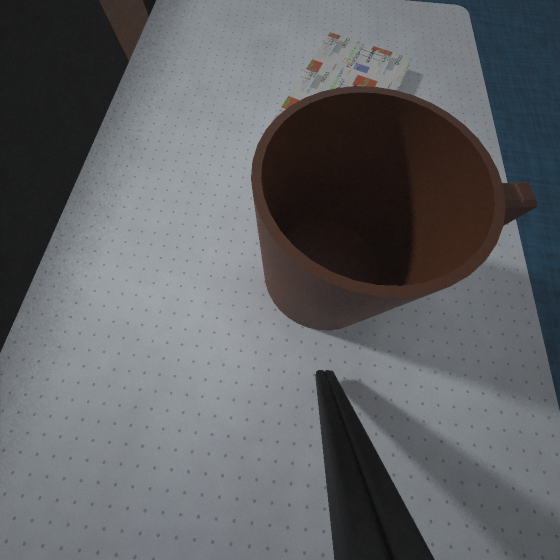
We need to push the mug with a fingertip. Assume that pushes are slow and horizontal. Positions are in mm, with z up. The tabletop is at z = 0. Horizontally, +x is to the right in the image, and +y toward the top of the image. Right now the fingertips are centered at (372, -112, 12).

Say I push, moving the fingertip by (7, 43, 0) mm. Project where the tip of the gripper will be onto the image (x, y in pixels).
(330, 303)

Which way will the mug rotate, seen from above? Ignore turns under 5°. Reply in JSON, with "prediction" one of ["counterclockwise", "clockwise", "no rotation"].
{"prediction": "no rotation"}

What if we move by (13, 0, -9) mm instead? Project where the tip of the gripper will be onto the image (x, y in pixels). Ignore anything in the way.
(341, 373)

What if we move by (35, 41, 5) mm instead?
(376, 306)

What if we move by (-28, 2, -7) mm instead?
(278, 370)
